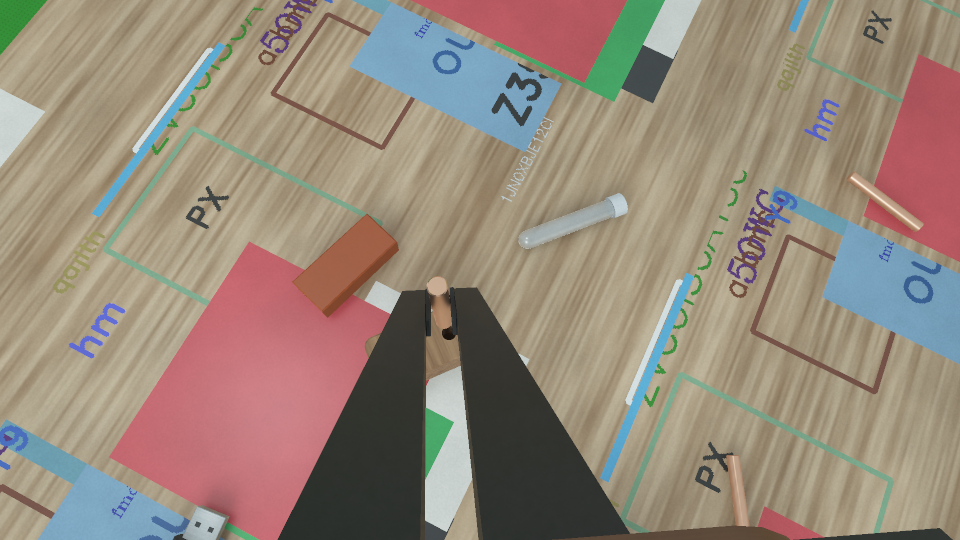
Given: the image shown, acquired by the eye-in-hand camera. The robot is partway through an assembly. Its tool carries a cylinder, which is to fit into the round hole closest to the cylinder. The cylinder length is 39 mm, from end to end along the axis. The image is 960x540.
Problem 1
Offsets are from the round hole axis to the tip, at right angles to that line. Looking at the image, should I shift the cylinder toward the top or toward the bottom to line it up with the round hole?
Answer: Shift it toward the top of the image.

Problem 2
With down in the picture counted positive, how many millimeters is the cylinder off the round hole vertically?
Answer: 3.4 mm

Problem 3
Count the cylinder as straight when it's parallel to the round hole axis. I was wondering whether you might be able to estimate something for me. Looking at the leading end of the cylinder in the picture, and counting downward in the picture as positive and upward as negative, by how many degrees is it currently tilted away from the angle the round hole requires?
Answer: +2°

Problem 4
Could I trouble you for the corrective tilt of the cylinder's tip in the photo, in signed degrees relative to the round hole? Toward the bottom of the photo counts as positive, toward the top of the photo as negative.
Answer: -2°

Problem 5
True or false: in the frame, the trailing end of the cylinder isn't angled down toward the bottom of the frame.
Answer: True

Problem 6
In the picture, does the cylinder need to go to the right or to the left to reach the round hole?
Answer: It needs to go to the right.

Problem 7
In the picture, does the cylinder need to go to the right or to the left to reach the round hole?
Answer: It needs to go to the right.

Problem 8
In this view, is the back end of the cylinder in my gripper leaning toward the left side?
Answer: Yes
